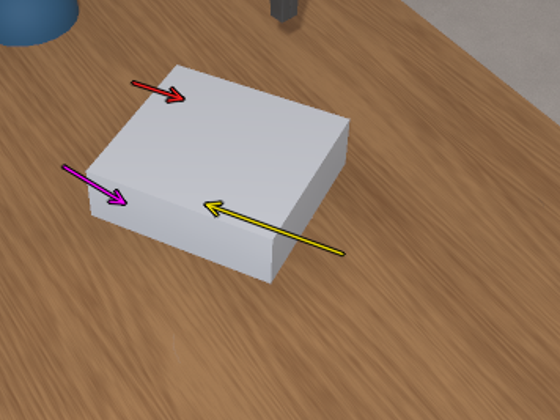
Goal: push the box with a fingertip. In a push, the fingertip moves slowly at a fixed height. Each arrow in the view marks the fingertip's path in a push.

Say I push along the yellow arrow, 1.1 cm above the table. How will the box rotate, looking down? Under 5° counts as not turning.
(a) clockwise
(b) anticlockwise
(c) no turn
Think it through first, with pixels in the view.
The push goes from (342, 254) to (206, 204).
In the view, it goes mostly left.
The center of mass is at (220, 167). Projected to the push's height, it's at (220, 172).
The push's line passes below the center of mass.
Pushing left, below the center of mass, turns it clockwise.
Answer: a
